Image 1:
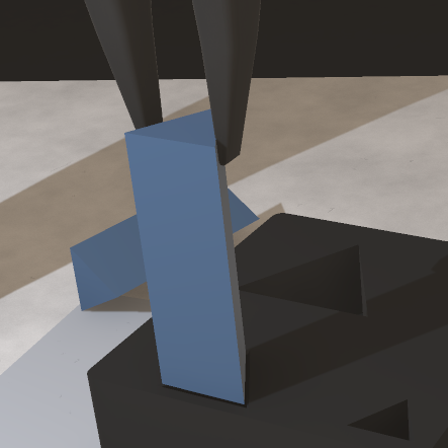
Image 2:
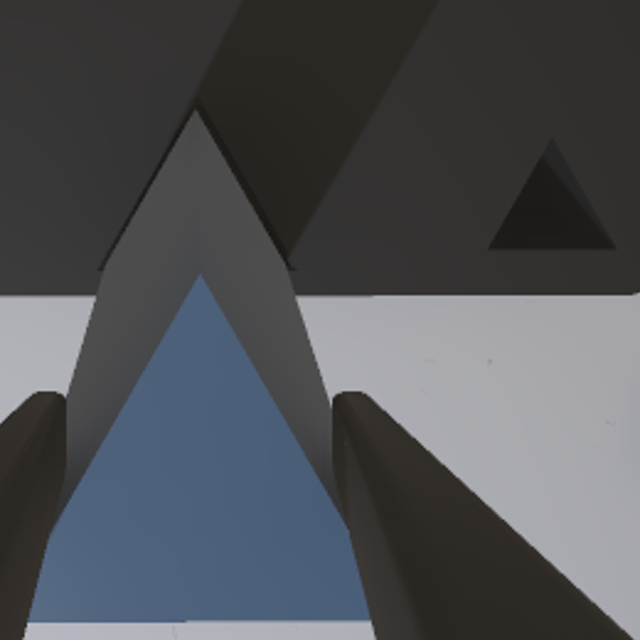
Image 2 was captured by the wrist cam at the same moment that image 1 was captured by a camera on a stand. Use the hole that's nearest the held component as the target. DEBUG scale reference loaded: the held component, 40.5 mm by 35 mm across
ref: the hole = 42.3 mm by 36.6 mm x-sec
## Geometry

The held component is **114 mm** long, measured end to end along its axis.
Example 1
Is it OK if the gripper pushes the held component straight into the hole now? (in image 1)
Yes. It's lined up and straight, so slide it straight in.
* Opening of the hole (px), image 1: (218, 380)
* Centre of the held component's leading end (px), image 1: (217, 379)
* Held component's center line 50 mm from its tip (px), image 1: (204, 275)
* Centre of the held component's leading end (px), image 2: (195, 212)
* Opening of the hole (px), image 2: (197, 212)
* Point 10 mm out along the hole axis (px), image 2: (197, 224)
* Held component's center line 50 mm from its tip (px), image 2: (196, 288)
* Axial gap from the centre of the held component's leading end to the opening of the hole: 0.3 mm
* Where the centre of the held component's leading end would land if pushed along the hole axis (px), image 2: (195, 212)
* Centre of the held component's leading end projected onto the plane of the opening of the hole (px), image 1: (217, 380)
